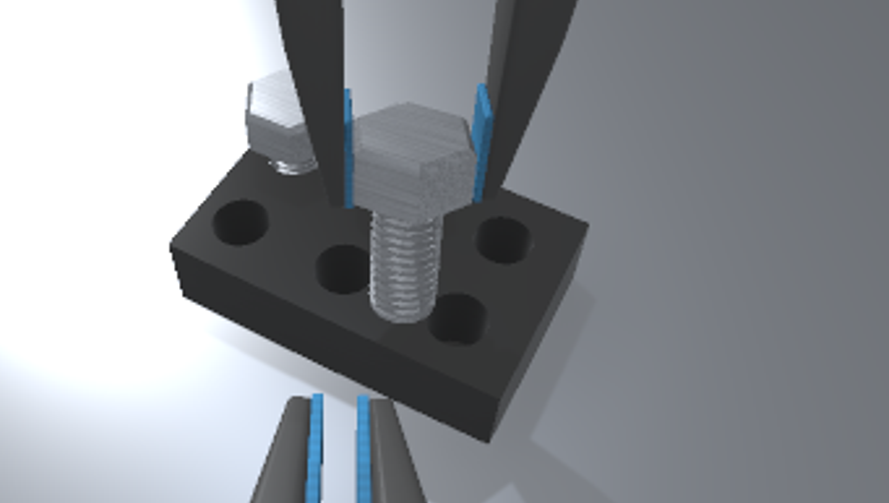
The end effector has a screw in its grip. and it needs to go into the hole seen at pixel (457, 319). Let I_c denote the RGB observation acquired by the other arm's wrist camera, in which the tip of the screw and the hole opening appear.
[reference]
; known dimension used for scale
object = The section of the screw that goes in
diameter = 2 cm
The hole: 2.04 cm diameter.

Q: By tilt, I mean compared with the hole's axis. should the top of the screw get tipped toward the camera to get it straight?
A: yes

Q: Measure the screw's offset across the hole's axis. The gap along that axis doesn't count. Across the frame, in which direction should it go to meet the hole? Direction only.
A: right

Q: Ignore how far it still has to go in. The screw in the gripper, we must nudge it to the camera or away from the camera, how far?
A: Away from the camera, 7.2 mm.
